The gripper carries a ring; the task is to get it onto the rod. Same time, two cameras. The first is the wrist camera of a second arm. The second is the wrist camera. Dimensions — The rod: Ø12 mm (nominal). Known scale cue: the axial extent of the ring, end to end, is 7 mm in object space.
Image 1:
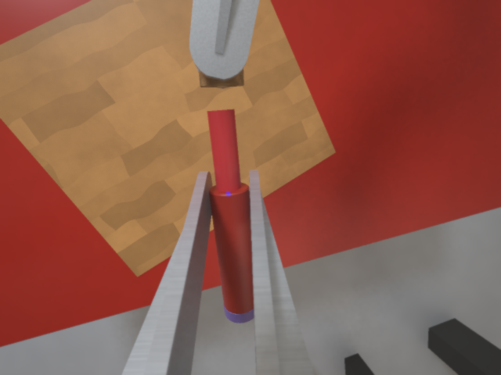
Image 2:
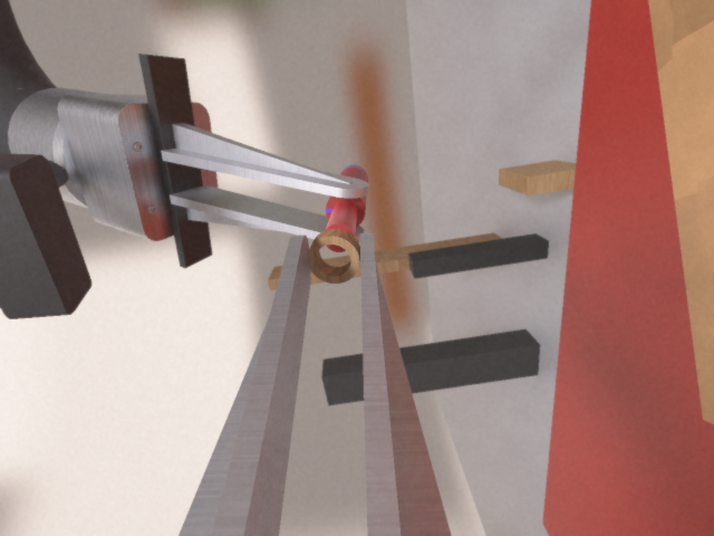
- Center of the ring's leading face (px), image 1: (222, 86)
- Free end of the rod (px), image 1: (220, 110)
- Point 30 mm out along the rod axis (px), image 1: (212, 30)
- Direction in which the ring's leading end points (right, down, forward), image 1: [0.04, 0.93, 0.36]
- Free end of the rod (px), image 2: (338, 238)
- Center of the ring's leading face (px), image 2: (336, 252)
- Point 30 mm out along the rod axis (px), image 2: (329, 273)
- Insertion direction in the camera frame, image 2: [0.04, -0.44, 0.90]
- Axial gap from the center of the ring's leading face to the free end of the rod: 9.4 mm
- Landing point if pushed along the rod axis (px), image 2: (338, 242)
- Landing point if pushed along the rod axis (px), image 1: (224, 109)

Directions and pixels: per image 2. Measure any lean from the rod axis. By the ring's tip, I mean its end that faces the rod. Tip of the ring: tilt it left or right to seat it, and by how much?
Left by 3°
